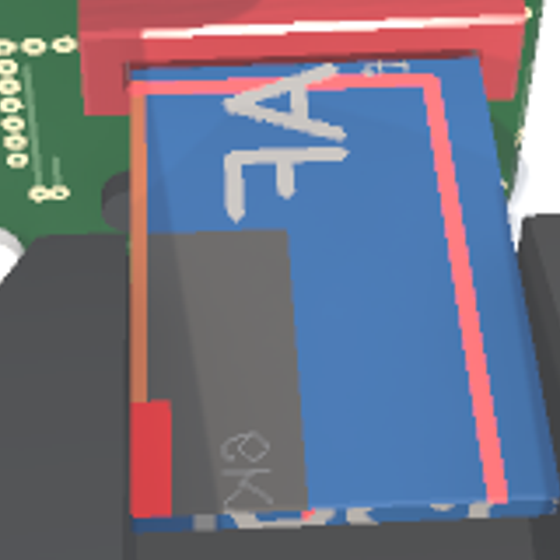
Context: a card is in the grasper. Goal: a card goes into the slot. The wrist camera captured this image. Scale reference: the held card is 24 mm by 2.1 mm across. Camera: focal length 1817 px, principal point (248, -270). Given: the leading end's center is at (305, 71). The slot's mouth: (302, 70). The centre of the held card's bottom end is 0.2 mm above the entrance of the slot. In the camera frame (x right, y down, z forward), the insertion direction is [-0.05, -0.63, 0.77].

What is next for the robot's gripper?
It's lined up and straight, so slide it straight in.

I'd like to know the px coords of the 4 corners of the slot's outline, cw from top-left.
(125, 64), (479, 51), (475, 75), (127, 89)

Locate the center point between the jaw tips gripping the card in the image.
(323, 277)

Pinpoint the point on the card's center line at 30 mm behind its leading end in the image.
(343, 482)

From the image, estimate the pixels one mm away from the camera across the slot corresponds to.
9.4

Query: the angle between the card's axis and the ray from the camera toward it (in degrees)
50°

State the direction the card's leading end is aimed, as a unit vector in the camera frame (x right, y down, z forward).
[-0.05, -0.63, 0.78]

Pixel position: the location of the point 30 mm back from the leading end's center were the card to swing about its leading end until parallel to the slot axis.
(346, 482)

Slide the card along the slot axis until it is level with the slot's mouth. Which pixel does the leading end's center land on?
(305, 69)
